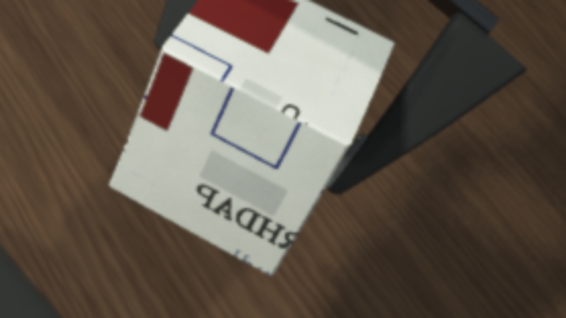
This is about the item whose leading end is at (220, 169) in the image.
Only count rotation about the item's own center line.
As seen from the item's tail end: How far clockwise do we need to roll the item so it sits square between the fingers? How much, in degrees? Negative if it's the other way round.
-13
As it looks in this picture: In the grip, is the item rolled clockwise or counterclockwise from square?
counterclockwise
